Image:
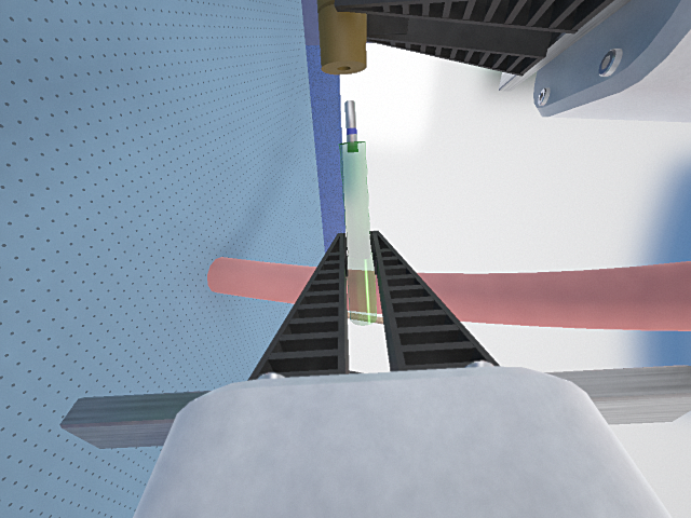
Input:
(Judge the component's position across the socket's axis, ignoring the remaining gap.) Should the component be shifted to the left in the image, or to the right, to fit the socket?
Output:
It should be shifted to the left.
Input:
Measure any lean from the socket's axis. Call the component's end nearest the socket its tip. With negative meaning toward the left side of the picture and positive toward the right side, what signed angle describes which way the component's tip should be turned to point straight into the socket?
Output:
+2°
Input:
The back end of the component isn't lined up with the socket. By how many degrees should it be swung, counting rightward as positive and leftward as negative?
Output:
-2°
